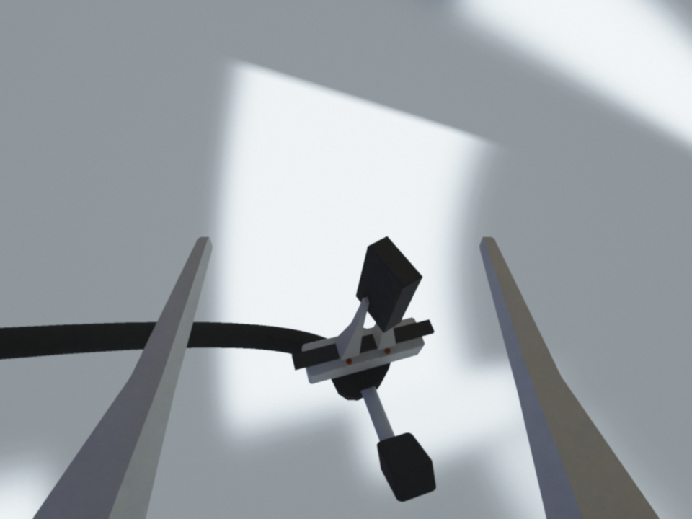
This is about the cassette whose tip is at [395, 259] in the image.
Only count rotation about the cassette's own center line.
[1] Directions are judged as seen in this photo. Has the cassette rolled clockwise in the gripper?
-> No

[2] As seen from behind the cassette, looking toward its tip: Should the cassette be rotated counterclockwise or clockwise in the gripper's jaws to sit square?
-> Counterclockwise

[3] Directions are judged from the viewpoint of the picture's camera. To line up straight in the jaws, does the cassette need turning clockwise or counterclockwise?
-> Clockwise
